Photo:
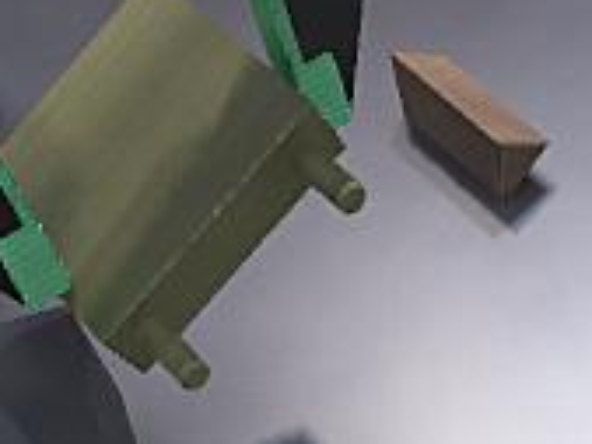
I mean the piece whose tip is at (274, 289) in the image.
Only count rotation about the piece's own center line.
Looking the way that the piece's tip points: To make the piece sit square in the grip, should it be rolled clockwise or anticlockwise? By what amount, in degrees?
20° anticlockwise
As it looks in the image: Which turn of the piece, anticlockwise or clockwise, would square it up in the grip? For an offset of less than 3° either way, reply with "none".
Clockwise
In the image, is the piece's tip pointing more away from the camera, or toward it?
Toward
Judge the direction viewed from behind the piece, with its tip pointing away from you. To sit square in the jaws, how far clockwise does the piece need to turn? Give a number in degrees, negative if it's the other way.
-20
